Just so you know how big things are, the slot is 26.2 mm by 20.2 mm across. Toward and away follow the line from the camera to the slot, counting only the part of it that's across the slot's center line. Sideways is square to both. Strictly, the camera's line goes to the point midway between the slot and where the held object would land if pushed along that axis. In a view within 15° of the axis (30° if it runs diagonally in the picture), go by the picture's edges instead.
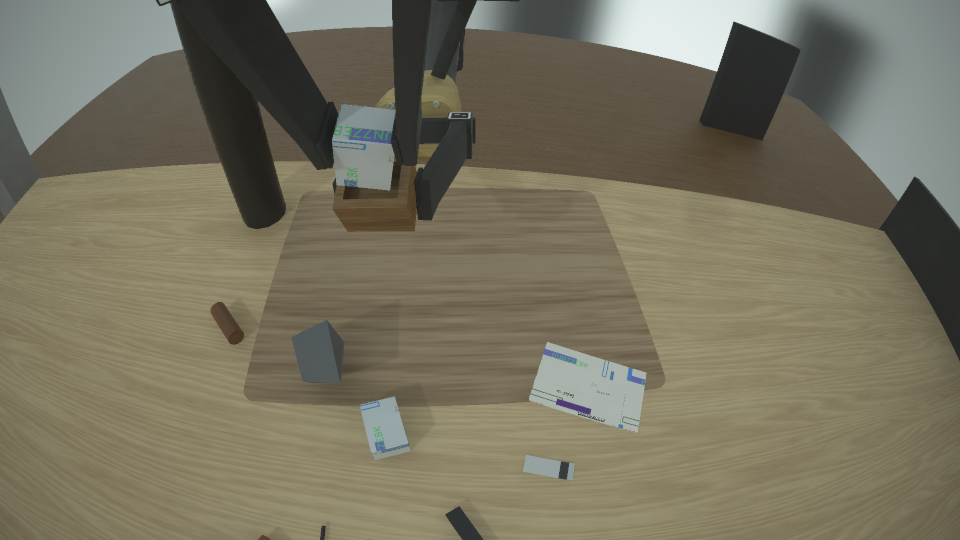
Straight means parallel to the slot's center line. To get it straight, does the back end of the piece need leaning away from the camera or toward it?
Away from the camera

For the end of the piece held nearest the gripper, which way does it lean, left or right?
right

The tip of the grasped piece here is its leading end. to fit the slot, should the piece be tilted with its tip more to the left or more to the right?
right

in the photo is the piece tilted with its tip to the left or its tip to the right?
left

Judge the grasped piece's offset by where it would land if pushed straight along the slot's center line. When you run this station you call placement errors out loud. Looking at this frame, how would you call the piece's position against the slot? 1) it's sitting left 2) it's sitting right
1

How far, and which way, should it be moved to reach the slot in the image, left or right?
1.1 mm right

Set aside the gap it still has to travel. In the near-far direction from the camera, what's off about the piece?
It's too far from the camera.

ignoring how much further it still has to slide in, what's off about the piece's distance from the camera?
it's too far
